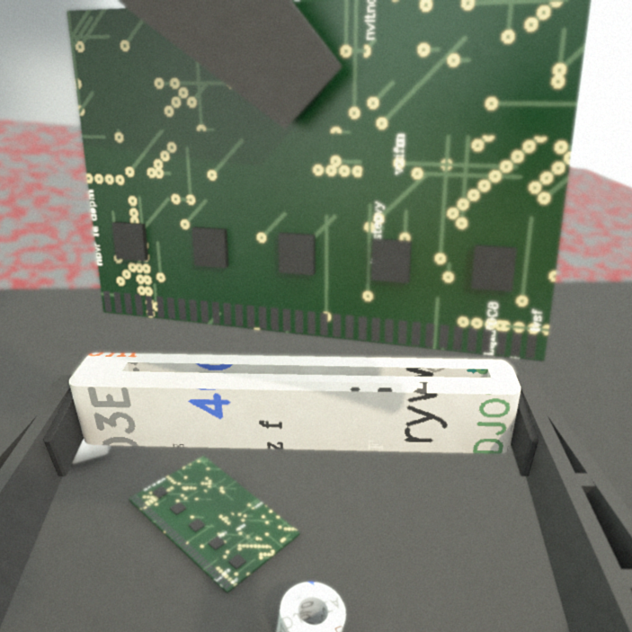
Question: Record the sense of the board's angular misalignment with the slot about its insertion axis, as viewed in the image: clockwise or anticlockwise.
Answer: clockwise

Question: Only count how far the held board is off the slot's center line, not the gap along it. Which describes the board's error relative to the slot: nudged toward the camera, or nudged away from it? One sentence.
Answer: It's nudged toward the camera.

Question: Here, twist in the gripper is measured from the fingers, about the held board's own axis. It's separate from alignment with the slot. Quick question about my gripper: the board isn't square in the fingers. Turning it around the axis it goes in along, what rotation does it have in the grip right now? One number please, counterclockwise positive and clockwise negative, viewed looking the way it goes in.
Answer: -18°

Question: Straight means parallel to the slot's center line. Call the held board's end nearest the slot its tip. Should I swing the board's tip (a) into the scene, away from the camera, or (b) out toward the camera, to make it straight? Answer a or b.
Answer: a

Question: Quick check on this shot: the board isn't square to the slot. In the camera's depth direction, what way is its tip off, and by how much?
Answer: Toward the camera, 10°
